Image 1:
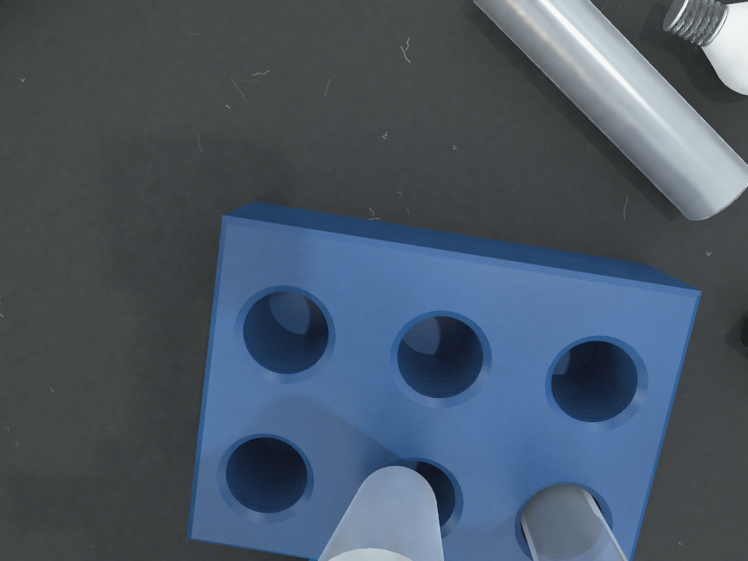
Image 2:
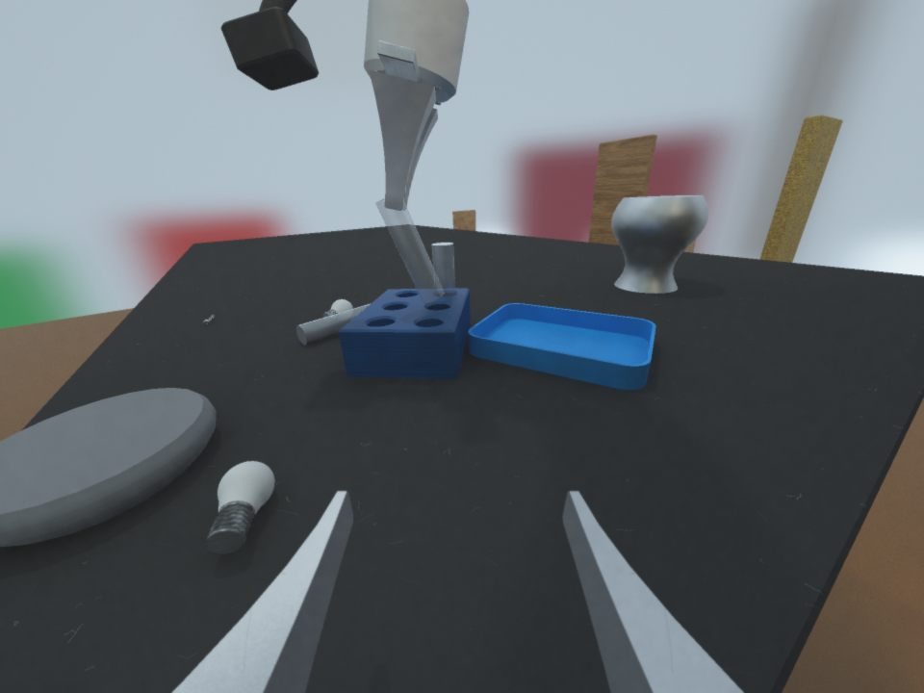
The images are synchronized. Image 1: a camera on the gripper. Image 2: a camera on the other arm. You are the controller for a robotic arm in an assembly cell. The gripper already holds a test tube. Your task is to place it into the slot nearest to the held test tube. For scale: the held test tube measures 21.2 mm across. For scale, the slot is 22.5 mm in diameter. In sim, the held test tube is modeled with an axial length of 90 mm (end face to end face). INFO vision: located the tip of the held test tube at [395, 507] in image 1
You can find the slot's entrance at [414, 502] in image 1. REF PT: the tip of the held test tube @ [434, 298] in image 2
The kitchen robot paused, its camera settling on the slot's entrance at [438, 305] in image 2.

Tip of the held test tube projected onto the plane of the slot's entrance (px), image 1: [395, 491]
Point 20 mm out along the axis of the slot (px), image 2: [437, 284]
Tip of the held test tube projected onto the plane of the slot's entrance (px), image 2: [434, 307]

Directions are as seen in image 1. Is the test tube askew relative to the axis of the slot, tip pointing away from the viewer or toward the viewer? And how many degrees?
20° away

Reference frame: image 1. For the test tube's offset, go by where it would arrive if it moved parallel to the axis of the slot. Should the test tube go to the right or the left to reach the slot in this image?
The right
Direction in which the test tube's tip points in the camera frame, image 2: [0.37, 0.83, 0.42]

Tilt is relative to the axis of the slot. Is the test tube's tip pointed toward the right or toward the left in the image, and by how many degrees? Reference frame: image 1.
Toward the right, 2°

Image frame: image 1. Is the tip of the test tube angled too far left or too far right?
Too far right
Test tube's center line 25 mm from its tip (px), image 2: [422, 272]
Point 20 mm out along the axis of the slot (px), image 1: [416, 545]
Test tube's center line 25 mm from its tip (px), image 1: [391, 528]

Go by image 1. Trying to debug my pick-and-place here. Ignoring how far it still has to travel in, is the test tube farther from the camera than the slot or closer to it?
Closer

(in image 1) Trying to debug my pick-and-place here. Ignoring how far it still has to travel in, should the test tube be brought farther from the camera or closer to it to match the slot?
Farther

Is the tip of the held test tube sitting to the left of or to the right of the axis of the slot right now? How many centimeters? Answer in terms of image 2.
0.36 cm left

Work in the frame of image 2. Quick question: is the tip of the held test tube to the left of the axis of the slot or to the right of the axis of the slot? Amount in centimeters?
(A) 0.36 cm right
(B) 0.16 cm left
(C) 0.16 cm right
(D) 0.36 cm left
D
